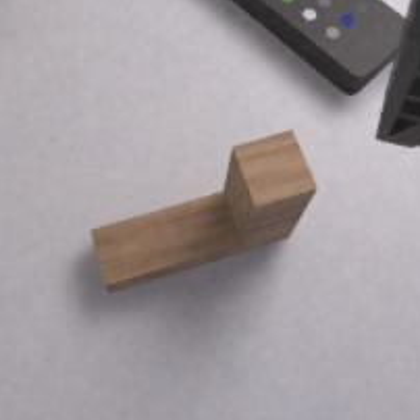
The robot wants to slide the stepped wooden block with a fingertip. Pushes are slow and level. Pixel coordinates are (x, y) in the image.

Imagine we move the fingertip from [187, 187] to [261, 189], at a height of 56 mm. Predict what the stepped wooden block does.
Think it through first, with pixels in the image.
In the image, it goes mostly right.
The center of mass is at [223, 215]. Projected to the push's height, it's at [230, 187].
The push's line passes through the center of mass.
Pushing right, through the center of mass, slides it with almost no turn.
Answer: It slides along with almost no turn.
